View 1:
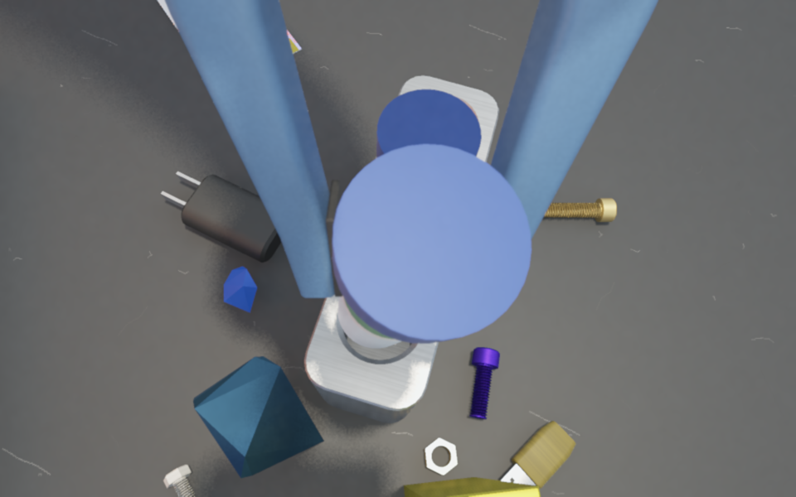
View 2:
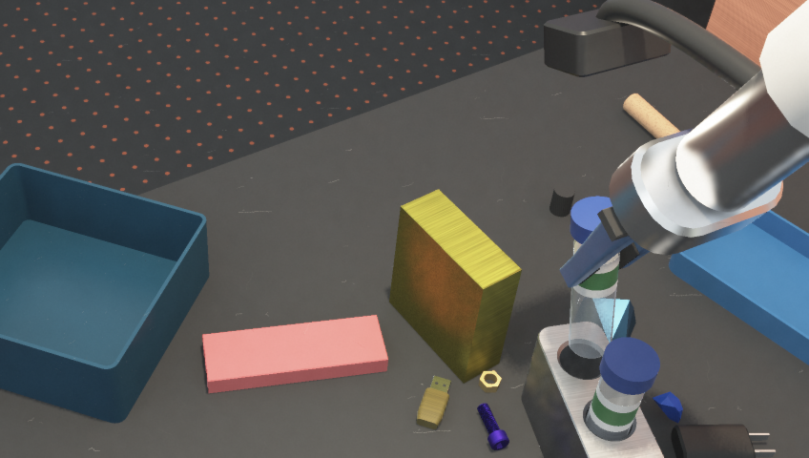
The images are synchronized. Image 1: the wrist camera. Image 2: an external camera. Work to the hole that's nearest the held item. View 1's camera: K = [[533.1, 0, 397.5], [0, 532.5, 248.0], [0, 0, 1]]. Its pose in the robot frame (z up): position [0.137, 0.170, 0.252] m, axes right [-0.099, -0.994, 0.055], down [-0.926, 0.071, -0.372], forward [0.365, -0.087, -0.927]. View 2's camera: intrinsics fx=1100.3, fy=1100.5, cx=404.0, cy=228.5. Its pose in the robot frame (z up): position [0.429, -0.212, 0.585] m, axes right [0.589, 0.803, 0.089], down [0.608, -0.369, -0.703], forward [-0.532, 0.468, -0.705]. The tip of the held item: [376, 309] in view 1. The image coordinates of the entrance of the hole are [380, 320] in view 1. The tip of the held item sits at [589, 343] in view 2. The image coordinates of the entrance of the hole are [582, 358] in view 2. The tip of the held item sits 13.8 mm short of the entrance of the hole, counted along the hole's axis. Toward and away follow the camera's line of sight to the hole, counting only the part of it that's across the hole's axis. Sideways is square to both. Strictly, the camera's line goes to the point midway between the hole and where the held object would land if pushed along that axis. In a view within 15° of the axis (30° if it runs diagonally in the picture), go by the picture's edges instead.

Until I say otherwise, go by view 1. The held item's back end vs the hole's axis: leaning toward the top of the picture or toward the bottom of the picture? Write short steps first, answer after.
Tip at [376, 309]
50 mm back along its center line: [394, 287]
If it were straight, that would be at [379, 256]
The difference has a component of 29.6 px toward the bottom of the picture
At about 3.81 px/mm, that's 29.6 / 3.81 = 7.8 mm
Its back end leans asin(7.8 / 50) = 9° that way, so its tip points toward the top of the picture
Answer: down

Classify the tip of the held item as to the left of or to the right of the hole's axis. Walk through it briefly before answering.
Tip at [376, 309], hole at [380, 320]
Gap along the axis ≈ 13.8 mm
Pushed straight in, it lands at [375, 319]
Its miss has a component of 5.1 px left
Scale that way ≈ 2.77 px/mm
Offset = 5.1 / 2.77 = 1.8 mm
Answer: left

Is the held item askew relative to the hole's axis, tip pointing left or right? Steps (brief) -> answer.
Tip at [376, 309]
50 mm back along its center line: [394, 287]
If it were straight, that would be at [379, 256]
The difference has a component of 15.0 px right
At about 4.03 px/mm, that's 15.0 / 4.03 = 3.7 mm
Its back end leans asin(3.7 / 50) = 4° that way, so its tip points left
Answer: left
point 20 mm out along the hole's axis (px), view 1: [382, 305]
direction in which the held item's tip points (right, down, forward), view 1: [-0.13, 0.22, 0.97]
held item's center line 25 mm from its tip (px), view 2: [592, 314]
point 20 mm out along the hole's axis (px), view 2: [589, 338]
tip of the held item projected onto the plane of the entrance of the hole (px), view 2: [585, 358]
